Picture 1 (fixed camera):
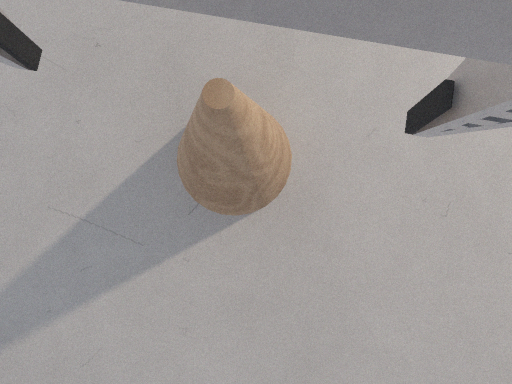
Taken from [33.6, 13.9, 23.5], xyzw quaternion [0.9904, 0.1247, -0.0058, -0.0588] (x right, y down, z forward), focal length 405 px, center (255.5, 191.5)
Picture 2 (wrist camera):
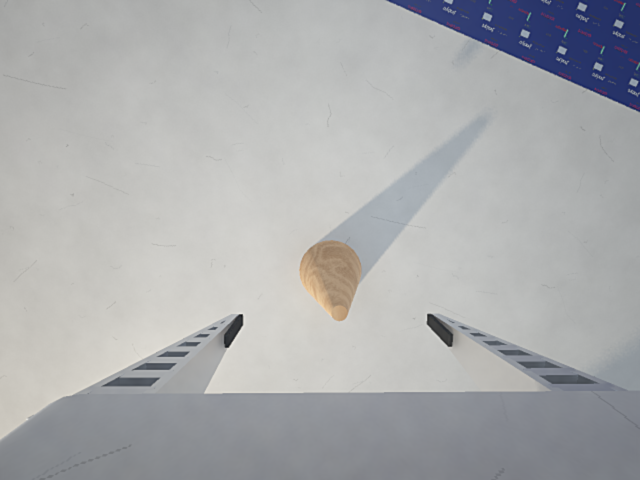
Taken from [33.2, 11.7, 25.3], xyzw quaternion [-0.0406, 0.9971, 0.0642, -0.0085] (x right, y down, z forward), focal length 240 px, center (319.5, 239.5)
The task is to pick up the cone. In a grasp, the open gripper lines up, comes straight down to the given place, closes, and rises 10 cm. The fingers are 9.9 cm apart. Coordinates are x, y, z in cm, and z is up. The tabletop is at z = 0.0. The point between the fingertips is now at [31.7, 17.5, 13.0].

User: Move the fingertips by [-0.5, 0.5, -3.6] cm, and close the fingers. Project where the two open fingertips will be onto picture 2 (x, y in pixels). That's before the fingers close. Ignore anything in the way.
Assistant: [267, 302] and [409, 302]

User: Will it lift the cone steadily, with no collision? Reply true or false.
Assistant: true
